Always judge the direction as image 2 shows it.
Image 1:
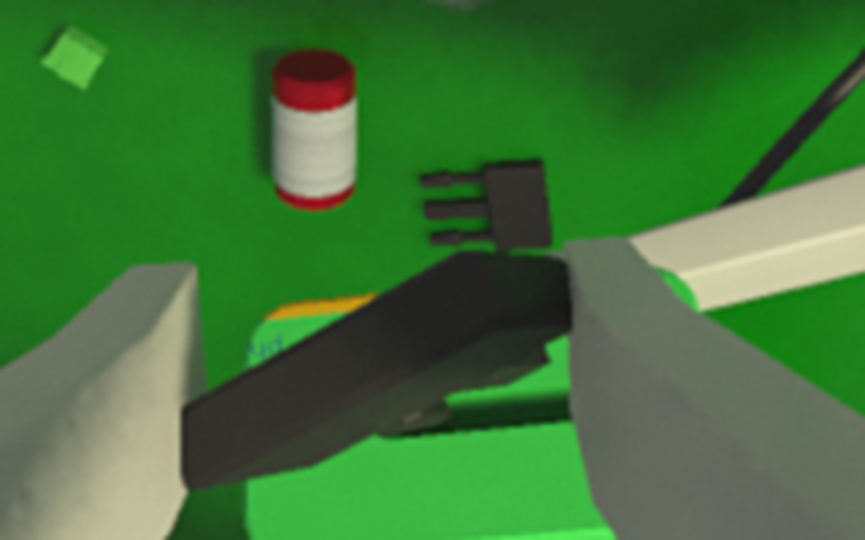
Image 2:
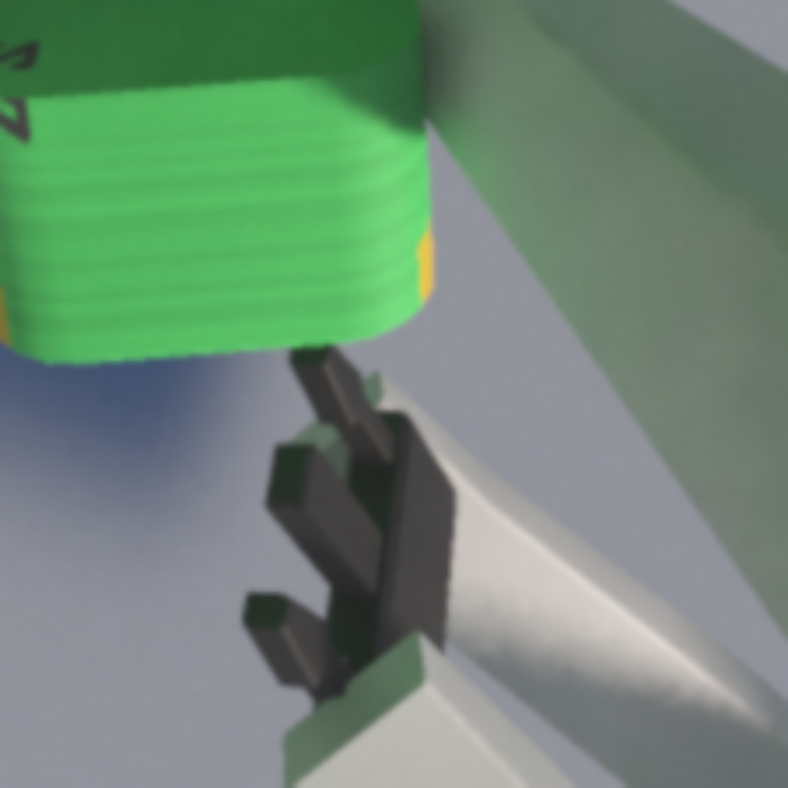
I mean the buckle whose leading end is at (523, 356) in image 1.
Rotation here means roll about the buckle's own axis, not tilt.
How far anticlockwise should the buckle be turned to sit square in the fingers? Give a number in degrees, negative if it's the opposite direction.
22
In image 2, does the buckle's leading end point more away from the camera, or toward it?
Toward
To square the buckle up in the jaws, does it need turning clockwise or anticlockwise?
Anticlockwise
